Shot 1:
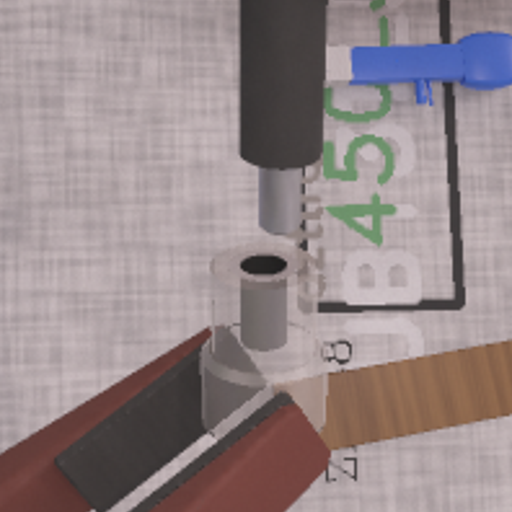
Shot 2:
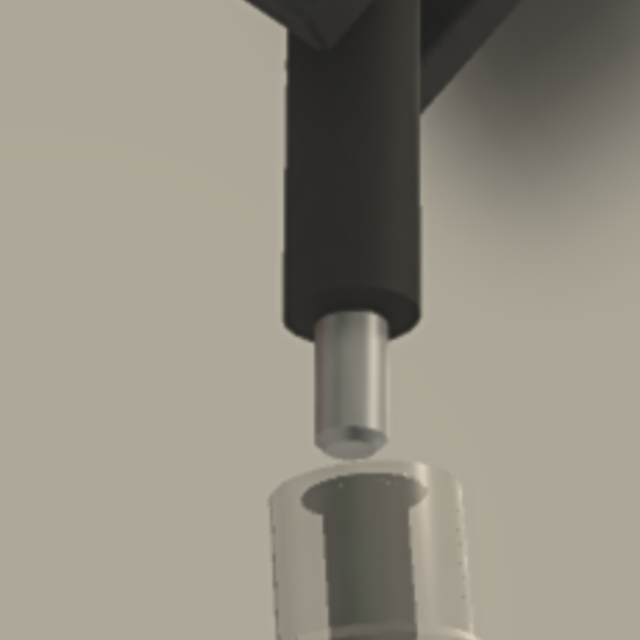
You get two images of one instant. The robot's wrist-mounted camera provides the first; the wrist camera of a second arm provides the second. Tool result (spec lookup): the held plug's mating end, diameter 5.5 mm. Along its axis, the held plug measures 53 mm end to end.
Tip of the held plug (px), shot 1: (279,228)
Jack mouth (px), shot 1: (263,265)
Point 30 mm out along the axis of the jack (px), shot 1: (262,43)
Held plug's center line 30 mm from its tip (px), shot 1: (283,7)
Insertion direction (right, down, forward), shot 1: [-0.01, 0.92, 0.40]
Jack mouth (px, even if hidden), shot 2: (364,496)
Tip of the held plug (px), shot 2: (350,450)
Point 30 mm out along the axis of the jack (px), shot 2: (339,136)
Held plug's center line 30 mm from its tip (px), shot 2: (352,100)
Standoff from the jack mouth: 0.46 cm
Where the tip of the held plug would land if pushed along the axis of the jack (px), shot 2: (354,508)
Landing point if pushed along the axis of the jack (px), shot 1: (279,260)
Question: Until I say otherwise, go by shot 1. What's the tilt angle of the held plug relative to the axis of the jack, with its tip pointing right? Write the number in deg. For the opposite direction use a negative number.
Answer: -1
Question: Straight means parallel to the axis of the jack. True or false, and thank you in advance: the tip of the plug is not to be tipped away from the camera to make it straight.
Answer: True
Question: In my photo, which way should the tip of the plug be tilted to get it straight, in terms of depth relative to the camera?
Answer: Toward the camera
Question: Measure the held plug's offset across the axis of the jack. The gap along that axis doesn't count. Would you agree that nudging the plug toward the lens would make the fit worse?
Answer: No
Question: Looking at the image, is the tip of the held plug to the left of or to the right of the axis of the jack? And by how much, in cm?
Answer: Right, 0.20 cm
